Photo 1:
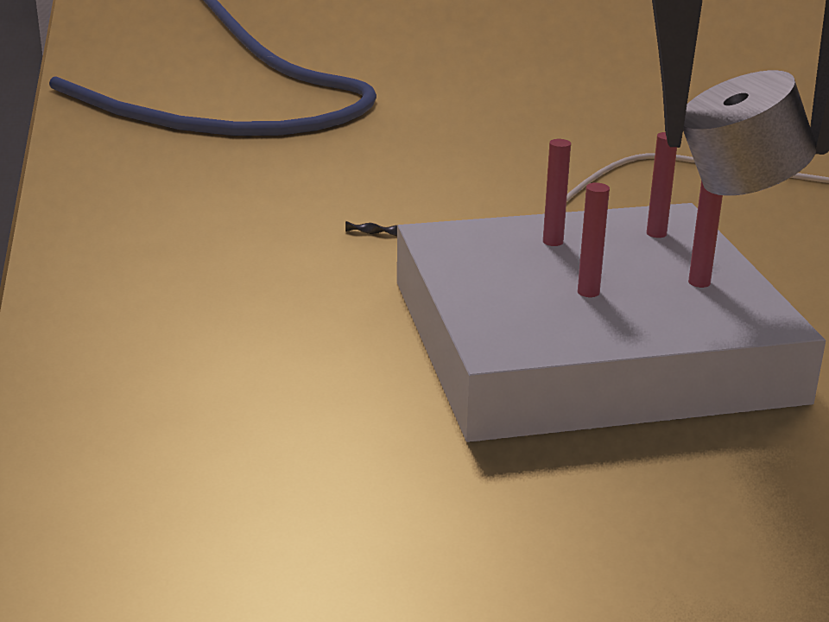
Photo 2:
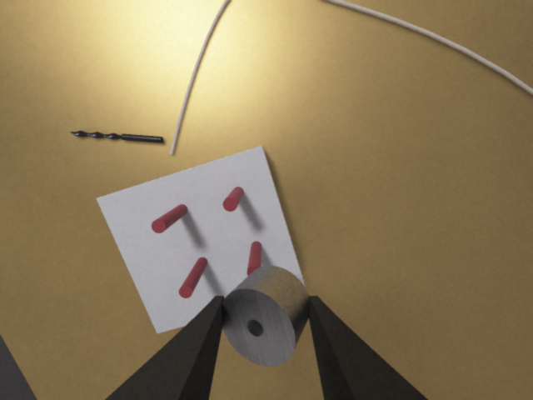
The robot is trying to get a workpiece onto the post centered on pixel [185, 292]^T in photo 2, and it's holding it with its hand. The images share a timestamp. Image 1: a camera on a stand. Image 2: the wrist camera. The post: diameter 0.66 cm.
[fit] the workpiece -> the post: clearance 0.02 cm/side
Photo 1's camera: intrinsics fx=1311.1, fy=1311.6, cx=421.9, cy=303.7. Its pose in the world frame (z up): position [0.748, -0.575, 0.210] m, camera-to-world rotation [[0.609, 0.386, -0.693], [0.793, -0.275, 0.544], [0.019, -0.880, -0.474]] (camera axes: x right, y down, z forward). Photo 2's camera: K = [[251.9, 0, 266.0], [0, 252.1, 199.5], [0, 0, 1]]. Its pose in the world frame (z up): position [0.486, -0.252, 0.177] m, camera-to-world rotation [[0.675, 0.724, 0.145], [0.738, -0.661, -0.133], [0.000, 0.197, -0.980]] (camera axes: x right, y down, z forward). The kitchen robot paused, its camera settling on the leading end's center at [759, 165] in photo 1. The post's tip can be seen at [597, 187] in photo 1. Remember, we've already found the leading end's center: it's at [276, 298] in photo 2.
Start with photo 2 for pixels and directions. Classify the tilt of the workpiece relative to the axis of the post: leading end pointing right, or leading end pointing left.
right
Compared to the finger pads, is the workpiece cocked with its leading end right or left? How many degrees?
right, 25 degrees
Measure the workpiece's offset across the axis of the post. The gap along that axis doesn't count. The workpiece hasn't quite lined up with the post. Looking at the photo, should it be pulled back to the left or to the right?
It should be pulled back to the left.
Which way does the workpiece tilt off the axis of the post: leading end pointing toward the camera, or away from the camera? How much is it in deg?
toward, 7 degrees
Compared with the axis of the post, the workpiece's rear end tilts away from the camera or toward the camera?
away
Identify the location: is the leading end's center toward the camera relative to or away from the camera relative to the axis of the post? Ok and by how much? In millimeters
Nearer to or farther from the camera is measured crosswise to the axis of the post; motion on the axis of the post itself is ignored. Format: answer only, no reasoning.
toward, 13 mm
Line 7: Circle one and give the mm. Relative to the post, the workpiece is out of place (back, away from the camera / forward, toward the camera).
Forward, toward the camera, 13 mm
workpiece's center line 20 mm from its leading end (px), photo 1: [736, 102]
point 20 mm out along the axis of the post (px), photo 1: [604, 119]
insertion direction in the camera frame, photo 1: [-0.02, 0.88, 0.47]
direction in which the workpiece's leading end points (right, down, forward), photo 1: [0.41, 0.82, 0.41]
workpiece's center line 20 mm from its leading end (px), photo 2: [256, 326]
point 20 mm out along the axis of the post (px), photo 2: [170, 319]
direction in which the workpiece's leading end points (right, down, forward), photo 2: [0.43, -0.19, 0.89]
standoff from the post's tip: 8 mm
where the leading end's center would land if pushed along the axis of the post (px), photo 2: [275, 288]
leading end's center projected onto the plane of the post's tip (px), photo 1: [755, 192]
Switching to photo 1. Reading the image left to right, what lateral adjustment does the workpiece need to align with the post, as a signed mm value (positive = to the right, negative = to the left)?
-43 mm
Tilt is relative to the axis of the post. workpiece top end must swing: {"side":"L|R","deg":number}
{"side":"R","deg":25}
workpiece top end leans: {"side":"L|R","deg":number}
{"side":"L","deg":25}
